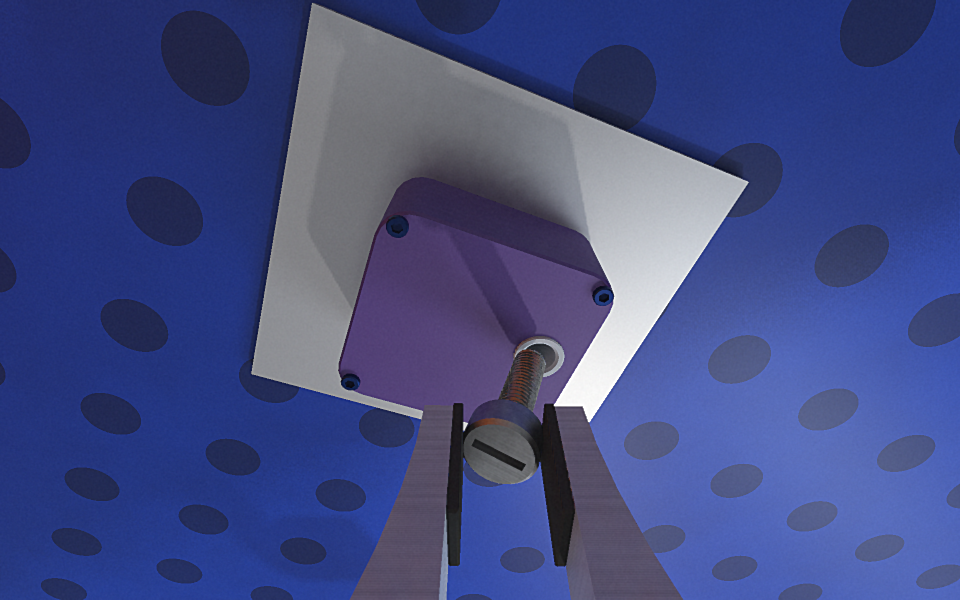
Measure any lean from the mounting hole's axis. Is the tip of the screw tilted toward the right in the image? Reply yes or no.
yes
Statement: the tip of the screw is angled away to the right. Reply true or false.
true
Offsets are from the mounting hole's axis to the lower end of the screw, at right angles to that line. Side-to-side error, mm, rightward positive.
-2.9 mm
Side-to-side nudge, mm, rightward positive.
2.9 mm
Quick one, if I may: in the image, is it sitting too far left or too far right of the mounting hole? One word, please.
left
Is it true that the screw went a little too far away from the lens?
No
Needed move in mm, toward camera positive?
-2.8 mm
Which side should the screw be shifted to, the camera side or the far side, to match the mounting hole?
The far side, 2.8 mm.
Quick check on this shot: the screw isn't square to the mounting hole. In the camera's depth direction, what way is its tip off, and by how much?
Away from the camera, 9.7°
